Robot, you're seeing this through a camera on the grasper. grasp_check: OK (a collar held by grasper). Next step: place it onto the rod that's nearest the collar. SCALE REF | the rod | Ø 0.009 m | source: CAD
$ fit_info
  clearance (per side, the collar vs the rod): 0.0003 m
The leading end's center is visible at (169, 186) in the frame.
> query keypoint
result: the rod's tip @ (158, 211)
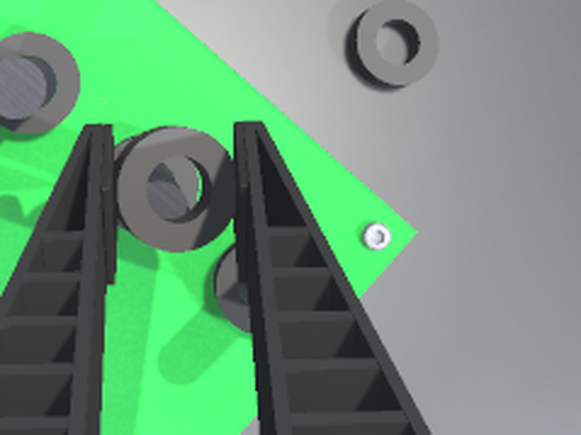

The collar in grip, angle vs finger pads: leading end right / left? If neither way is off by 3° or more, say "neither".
left
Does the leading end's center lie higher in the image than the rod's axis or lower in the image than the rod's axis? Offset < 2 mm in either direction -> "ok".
higher
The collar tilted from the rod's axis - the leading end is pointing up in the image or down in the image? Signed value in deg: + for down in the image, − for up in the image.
0.5
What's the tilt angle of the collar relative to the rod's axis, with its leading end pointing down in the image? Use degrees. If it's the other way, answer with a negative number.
0.5
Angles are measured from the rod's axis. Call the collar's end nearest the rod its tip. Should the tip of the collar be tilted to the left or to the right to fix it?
The tip should be tilted to the right.
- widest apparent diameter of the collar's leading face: 123 px
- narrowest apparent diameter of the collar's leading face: 118 px
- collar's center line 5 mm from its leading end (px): (178, 189)
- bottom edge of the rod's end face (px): (158, 241)
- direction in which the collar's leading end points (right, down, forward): [-0.23, -0.07, 0.97]
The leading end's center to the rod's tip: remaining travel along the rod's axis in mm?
Can't tell exactly when looking along the axis: roughly 0 to 11 mm. A look from the side would help.
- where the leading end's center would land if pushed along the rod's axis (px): (169, 185)
